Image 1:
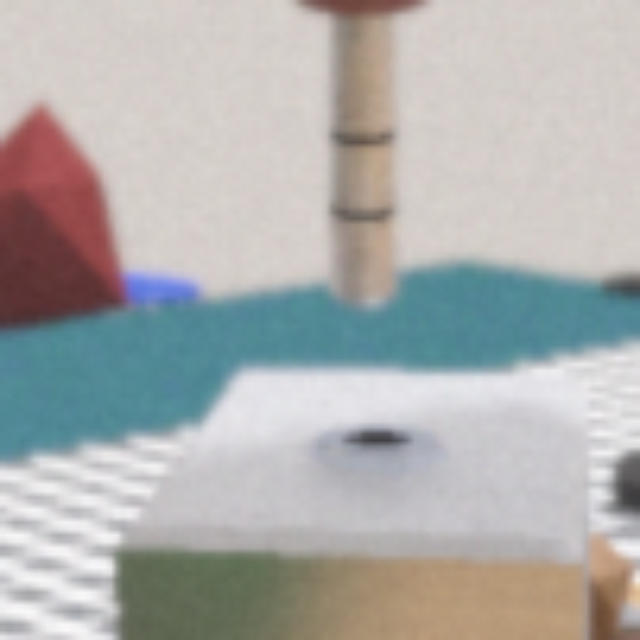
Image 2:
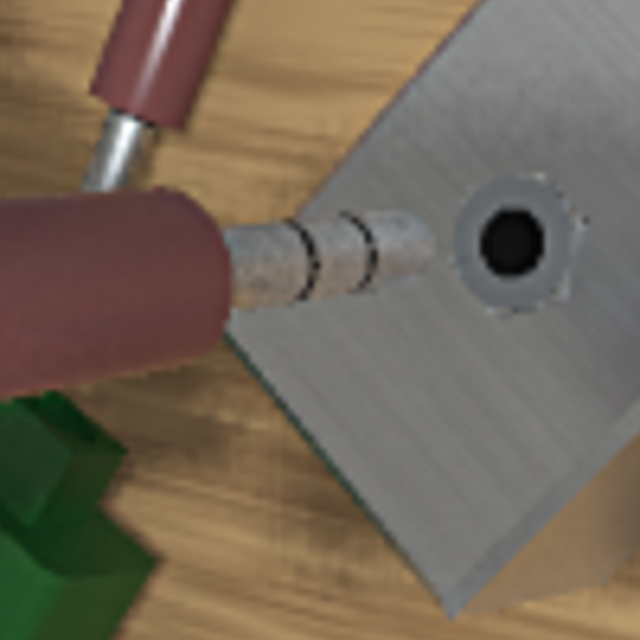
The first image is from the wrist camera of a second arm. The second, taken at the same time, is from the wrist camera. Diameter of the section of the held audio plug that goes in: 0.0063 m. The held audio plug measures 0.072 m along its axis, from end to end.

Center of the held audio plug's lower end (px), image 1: (363, 298)
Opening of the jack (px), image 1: (377, 439)
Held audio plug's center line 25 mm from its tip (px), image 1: (362, 49)
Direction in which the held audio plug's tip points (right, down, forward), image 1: [0.03, 0.95, 0.30]
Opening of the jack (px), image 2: (512, 242)
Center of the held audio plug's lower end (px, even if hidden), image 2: (409, 246)
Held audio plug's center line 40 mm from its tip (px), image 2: (60, 290)
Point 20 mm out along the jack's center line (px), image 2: (409, 221)
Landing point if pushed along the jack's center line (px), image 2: (483, 260)
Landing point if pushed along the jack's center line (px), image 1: (364, 446)
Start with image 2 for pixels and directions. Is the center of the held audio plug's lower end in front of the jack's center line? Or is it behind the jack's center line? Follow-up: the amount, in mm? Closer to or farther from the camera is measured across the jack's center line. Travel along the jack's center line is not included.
Behind, 3 mm
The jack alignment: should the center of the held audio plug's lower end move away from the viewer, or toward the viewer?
Toward
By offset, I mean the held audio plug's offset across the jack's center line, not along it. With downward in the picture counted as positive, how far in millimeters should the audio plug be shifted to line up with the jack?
-2 mm
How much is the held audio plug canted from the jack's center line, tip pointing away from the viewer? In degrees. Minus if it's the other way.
-5
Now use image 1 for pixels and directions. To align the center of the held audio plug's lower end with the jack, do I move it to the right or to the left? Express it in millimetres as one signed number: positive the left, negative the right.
-1
